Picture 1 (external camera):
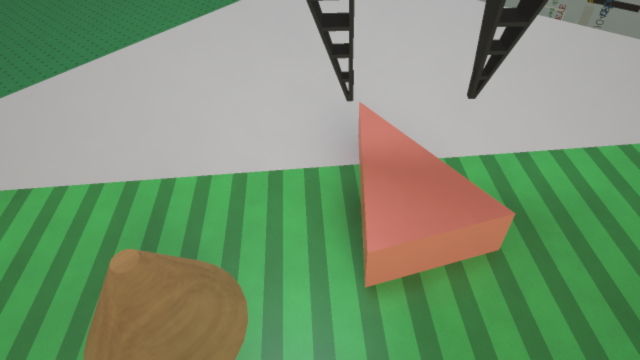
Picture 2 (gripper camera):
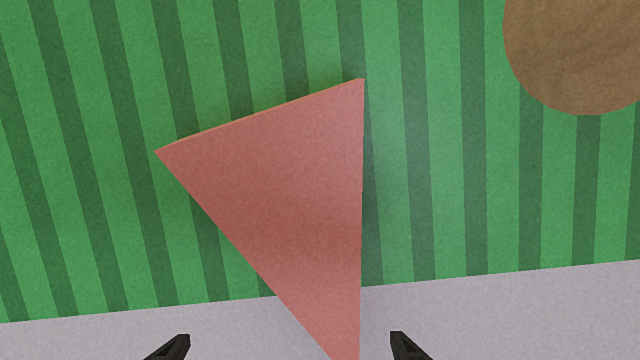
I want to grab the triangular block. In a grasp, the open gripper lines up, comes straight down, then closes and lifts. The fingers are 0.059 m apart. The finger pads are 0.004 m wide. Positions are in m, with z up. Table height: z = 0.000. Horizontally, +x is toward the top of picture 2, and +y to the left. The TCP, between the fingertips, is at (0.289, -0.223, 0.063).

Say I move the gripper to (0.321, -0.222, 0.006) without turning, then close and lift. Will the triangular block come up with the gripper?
No.

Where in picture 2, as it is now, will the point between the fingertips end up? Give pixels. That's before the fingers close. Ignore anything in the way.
(295, 185)

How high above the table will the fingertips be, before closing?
0.006 m
